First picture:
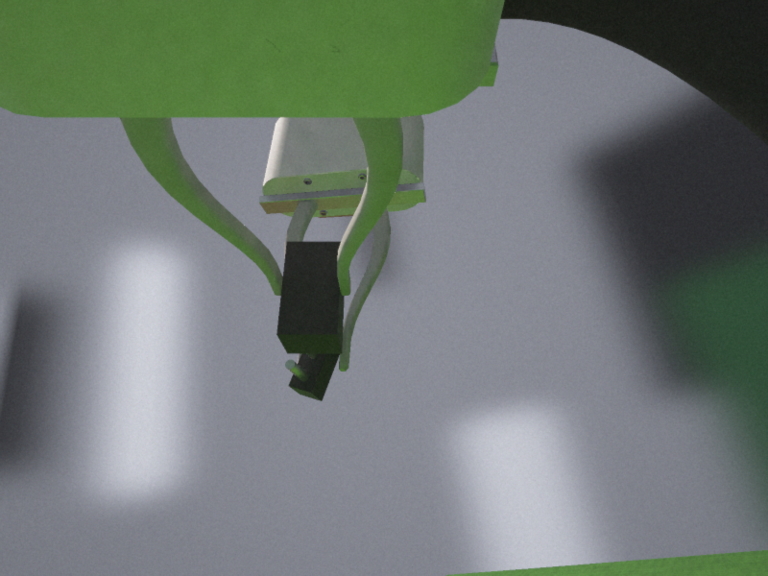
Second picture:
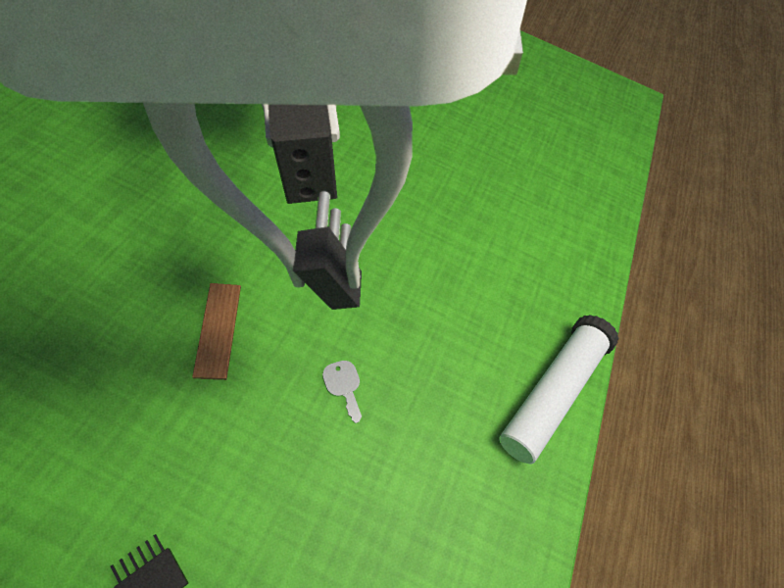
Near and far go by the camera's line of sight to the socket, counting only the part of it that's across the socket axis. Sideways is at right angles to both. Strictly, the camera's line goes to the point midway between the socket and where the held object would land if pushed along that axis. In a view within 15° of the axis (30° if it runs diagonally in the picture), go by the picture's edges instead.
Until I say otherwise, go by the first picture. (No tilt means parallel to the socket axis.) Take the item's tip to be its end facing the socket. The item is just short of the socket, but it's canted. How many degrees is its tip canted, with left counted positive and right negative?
+10°
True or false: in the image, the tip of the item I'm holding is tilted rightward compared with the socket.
False
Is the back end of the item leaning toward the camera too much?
Yes
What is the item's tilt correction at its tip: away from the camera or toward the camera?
The tip needs 5° toward the camera.
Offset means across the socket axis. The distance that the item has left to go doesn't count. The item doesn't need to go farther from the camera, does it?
Yes, it does.
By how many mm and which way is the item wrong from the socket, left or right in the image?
13.7 mm left
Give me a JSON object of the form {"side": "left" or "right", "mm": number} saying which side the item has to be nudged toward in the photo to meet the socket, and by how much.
{"side": "right", "mm": 13.7}
